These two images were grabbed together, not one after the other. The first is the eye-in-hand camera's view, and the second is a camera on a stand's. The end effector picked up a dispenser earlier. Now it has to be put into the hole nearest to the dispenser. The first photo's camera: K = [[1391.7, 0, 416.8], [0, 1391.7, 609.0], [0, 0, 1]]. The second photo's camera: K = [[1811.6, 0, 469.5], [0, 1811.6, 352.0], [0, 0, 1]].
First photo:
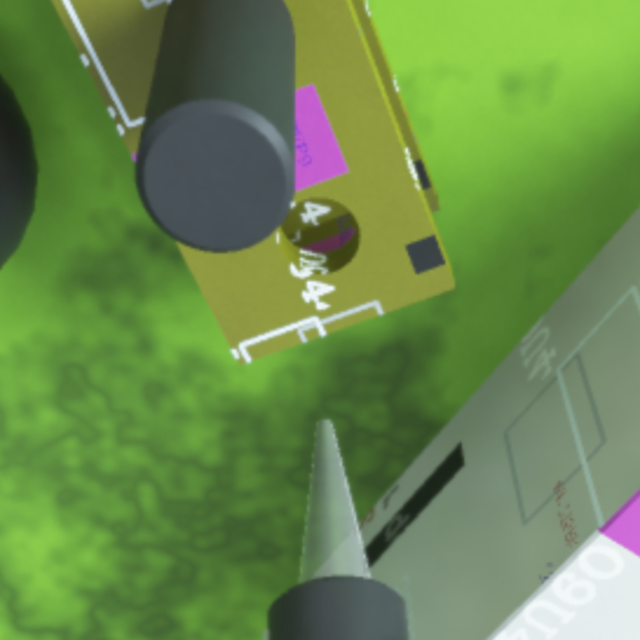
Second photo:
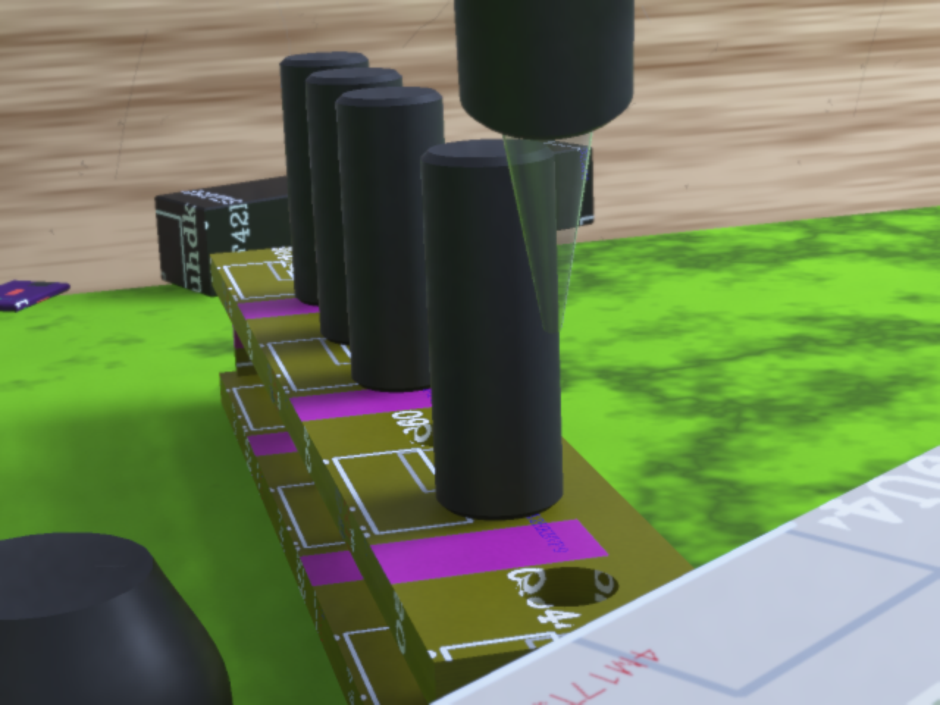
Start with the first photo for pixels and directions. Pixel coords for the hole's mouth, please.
(319, 236)
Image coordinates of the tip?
(324, 423)
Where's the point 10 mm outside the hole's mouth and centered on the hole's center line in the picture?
(320, 269)
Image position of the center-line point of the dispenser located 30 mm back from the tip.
(338, 630)
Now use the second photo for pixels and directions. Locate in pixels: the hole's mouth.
(567, 586)
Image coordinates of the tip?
(552, 327)
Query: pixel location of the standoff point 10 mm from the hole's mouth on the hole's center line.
(565, 504)
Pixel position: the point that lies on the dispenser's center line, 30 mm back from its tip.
(545, 70)
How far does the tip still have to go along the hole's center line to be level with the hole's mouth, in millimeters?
33 mm
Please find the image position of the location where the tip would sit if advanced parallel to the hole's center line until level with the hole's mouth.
(560, 621)
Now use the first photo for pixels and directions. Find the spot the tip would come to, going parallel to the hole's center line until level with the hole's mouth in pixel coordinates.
(320, 300)
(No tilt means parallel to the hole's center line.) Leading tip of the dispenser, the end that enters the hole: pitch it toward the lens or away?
Away
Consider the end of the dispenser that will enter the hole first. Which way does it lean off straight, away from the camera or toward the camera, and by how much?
Toward the camera, 21°
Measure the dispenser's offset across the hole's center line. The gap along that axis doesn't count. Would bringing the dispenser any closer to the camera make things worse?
No
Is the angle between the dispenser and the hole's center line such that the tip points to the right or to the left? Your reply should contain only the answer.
Left
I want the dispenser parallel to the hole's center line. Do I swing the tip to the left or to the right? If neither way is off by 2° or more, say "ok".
ok
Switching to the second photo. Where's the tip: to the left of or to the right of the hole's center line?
Left
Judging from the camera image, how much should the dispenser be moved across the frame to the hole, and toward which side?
1 mm toward the right
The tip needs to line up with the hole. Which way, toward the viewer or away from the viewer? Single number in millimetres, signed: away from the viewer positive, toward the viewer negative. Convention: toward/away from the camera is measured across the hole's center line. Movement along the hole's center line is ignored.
10
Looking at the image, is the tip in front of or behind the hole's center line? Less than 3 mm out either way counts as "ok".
In front
